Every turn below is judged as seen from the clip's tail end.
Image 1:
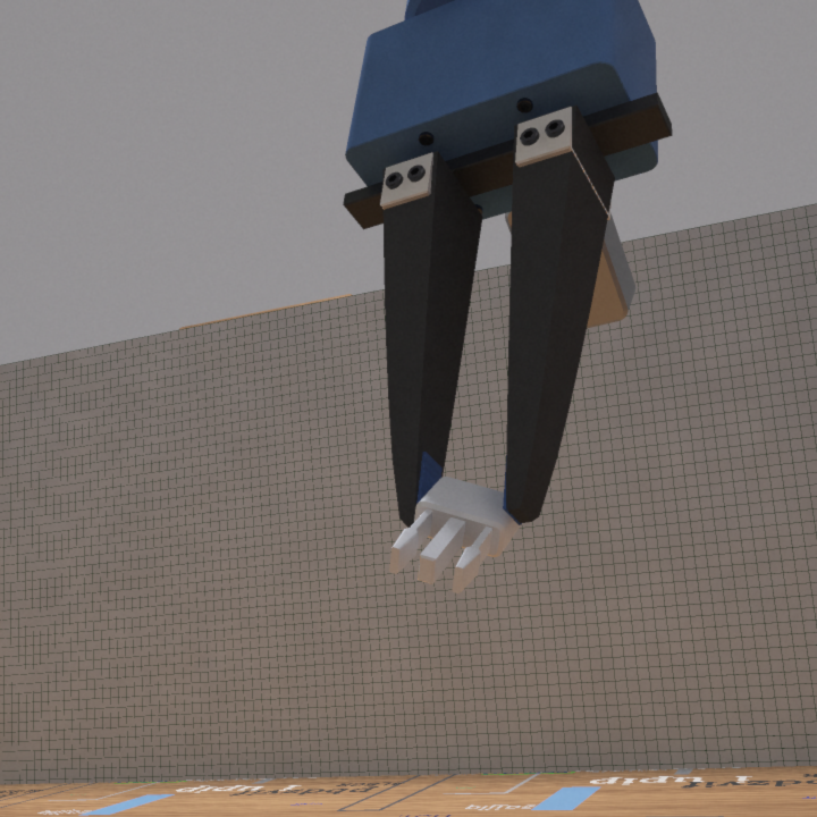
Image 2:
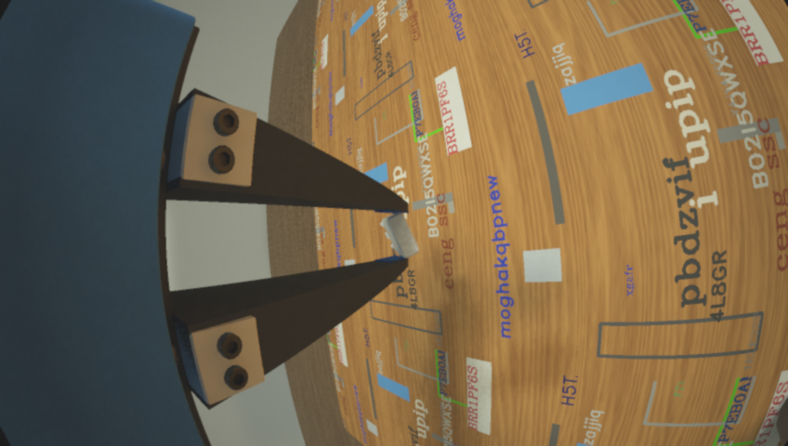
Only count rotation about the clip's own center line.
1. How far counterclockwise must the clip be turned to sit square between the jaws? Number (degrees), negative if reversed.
-26.0
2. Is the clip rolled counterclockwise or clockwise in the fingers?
Counterclockwise
